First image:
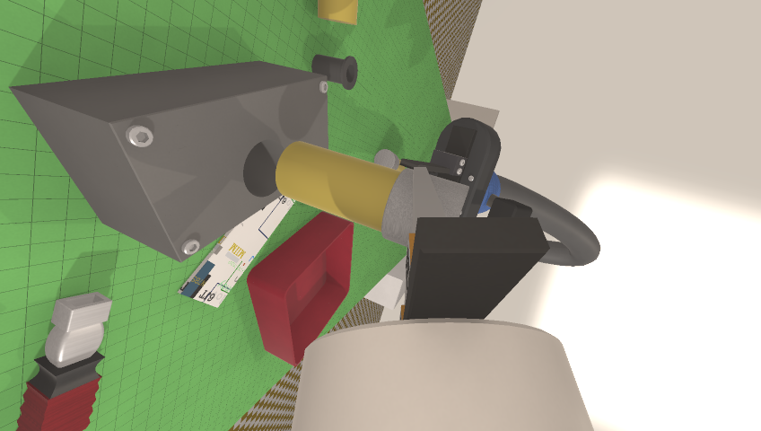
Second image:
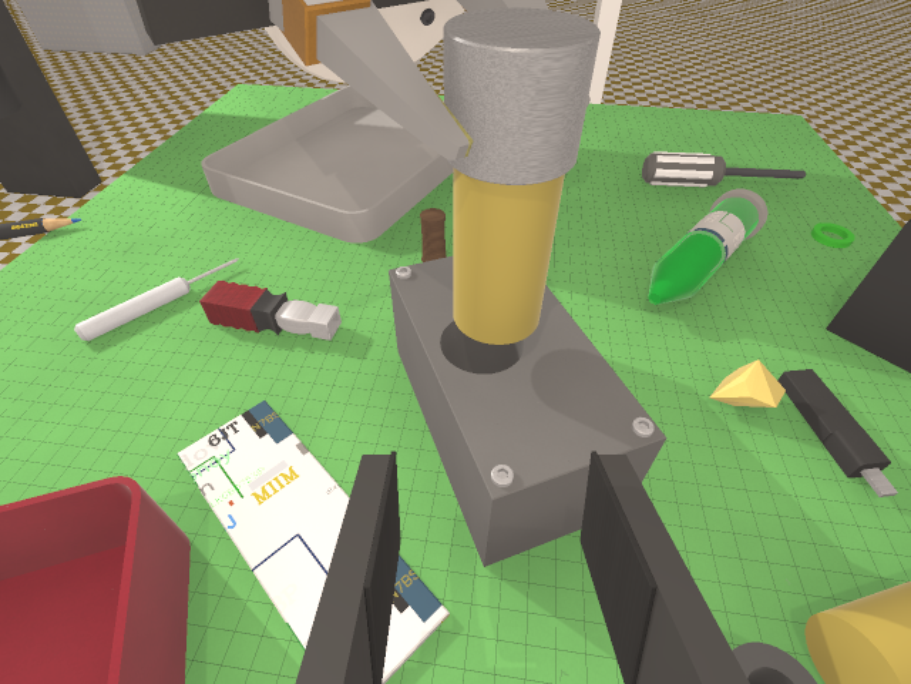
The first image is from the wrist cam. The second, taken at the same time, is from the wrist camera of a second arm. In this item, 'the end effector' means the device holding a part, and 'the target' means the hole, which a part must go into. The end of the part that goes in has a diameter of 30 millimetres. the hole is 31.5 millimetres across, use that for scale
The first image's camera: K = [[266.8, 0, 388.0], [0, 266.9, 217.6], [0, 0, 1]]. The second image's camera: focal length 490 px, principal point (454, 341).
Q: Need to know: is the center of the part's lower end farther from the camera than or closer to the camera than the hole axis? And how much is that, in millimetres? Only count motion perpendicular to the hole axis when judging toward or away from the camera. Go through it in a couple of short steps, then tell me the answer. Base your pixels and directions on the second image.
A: The second image: tip at (496, 313), hole at (482, 342)
The first image: tip at (296, 169), hole at (267, 169)
Let g be the gap along the axis, d the offset away from the second image's camera, and s the offset to the right in the second image
s ≈ 4.3 mm
In the second image it looks 10.2 mm out along the axis: 0.7 g + 0.72 d - 0.01 s = 10.2
In the first image it looks 12.9 mm out along the axis: 0.76 g - 0.63 d - 0.12 s = 12.9
Solving: g = 16.3 mm, d = -1.6 mm
=> Closer, 1.6 mm
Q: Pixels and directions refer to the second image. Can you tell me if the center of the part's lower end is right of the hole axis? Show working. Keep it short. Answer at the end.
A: Tip at (496, 313), hole at (482, 342)
Gap along the axis ≈ 16.3 mm
Pushed straight in, it lands at (493, 346)
Its miss has a component of 11.5 px right
Scale that way ≈ 2.69 px/mm
Offset = 11.5 / 2.69 = 4.3 mm
=> Yes
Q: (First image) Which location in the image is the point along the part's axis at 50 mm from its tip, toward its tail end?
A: (382, 199)
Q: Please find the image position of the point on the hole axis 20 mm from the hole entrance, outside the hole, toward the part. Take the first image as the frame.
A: (298, 179)
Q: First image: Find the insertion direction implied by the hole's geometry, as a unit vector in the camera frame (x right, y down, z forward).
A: [-0.91, -0.32, 0.25]
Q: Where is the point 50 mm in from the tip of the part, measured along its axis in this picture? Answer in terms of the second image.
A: (507, 179)
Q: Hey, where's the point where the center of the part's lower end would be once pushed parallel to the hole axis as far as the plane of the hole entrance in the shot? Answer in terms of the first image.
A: (271, 161)
